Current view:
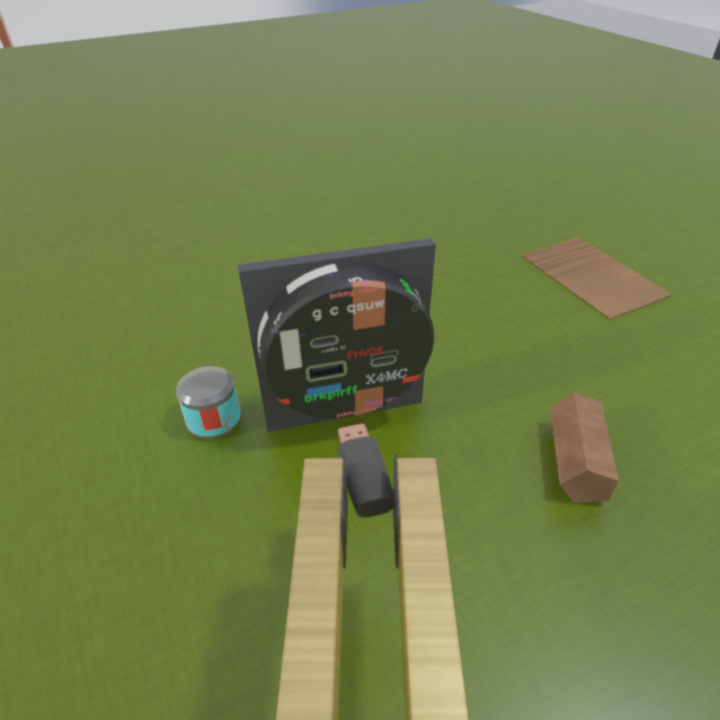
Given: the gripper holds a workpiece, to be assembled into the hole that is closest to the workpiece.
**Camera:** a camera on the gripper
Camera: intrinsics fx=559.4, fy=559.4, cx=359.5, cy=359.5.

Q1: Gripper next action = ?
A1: It's lined up and straight, so guide it straight in.
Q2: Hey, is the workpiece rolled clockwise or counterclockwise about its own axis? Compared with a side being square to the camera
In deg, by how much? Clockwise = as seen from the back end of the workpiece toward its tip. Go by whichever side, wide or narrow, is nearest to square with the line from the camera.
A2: Clockwise, 10.1°
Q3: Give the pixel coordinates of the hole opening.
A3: x=324, y=341
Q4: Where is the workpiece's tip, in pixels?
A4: x=351, y=428
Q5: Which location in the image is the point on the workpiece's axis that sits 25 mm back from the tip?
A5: x=373, y=499
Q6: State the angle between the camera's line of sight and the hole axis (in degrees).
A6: 40.4°
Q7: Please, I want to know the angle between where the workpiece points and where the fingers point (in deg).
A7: 14.3°
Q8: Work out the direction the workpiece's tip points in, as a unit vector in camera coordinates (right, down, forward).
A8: [-0.24, -0.64, 0.73]
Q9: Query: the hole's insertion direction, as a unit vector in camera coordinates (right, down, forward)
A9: [-0.24, -0.64, 0.73]
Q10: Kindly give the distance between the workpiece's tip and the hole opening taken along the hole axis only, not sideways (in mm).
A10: 40.9 mm
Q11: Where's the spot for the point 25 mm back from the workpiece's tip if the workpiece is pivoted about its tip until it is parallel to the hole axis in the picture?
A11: x=373, y=499
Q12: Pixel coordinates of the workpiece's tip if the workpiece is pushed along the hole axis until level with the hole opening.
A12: x=324, y=341
